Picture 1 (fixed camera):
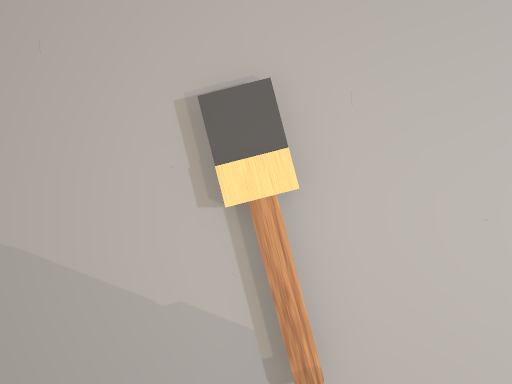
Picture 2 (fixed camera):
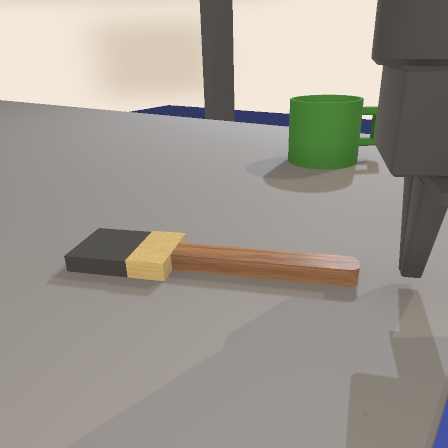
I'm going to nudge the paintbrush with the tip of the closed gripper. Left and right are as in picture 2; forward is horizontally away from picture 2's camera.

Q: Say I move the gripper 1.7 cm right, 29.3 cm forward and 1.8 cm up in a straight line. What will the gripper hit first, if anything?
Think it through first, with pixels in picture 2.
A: Path of the gripper's tip: (409, 273) to (326, 142)
Height above the table: 0.7 cm to 2.5 cm
After 23.4 cm, a finger hits the mug at (334, 102).
Answer: The mug
